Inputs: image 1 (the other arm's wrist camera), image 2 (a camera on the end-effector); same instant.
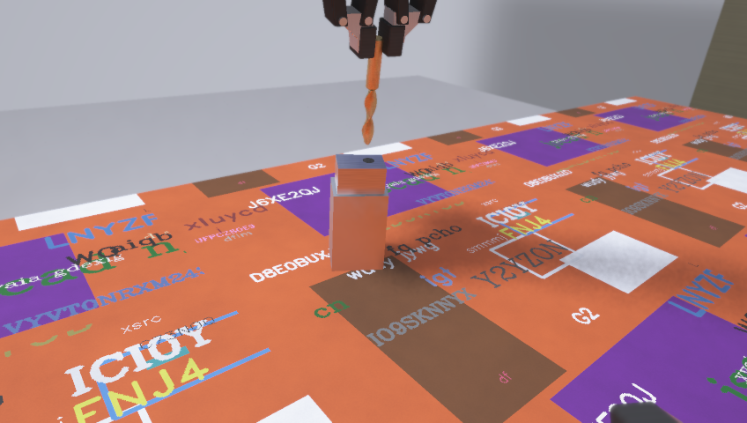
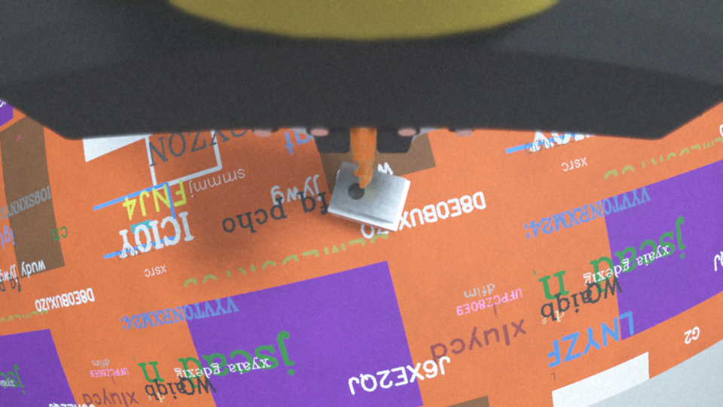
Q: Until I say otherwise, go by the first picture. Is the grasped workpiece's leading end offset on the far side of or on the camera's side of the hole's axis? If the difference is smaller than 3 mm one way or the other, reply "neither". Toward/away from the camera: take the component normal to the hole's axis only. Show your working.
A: Leading end at (366, 141), hole at (368, 160)
Gap along the axis ≈ 16.2 mm
Pushed straight in, it lands at (365, 163)
Its miss has a component of 2.8 px towards the camera
Scale that way ≈ 0.63 px/mm
Offset = 2.8 / 0.63 = 4.4 mm
=> camera's side
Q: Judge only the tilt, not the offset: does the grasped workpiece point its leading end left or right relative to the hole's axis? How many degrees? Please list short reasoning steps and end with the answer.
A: Leading end at (366, 141)
50 mm back along its center line: (373, 72)
If it were straight, that would be at (372, 69)
The difference has a component of 1.8 px right
At about 1.6 px/mm, that's 1.8 / 1.6 = 1.1 mm
Its back end leans asin(1.1 / 50) = 1° that way, so its leading end points left
=> left, 1°
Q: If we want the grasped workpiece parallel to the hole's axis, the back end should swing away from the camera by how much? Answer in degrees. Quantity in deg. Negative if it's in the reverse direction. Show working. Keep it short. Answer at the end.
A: Leading end at (366, 141)
50 mm back along its center line: (373, 72)
If it were straight, that would be at (372, 69)
The difference has a component of 2.5 px towards the camera
At about 0.46 px/mm, that's 2.5 / 0.46 = 5.4 mm
Its back end leans asin(5.4 / 50) = 6° that way, so its leading end points away from the camera
=> 6
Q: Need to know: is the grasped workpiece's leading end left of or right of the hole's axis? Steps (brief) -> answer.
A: Leading end at (366, 141), hole at (368, 160)
Gap along the axis ≈ 16.2 mm
Pushed straight in, it lands at (365, 163)
Its miss has a component of 3.2 px left
Scale that way ≈ 1.41 px/mm
Offset = 3.2 / 1.41 = 2.3 mm
=> left
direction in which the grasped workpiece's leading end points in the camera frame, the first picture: [-0.11, 0.78, 0.62]
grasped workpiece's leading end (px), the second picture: (363, 180)
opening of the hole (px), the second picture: (356, 191)
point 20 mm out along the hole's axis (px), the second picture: (354, 185)
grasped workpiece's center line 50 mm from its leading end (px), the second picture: (363, 141)
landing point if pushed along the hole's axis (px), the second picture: (364, 185)
